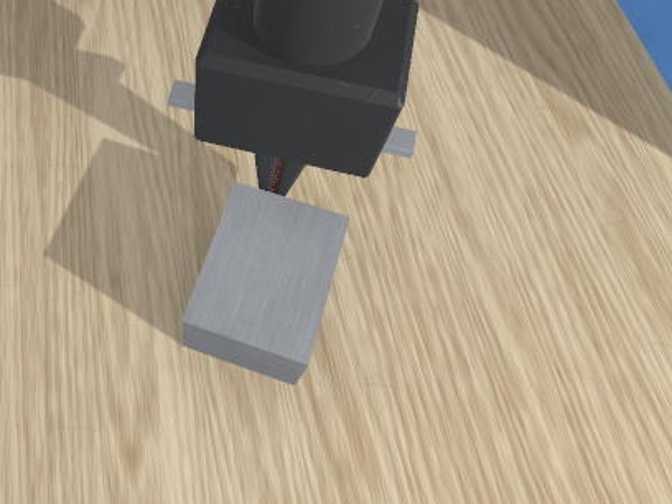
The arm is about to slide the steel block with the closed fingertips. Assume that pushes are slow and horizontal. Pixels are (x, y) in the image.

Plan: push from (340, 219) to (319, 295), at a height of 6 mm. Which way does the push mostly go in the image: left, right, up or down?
down

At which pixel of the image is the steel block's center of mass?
(264, 282)

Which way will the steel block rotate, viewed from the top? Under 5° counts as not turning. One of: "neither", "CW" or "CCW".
CW
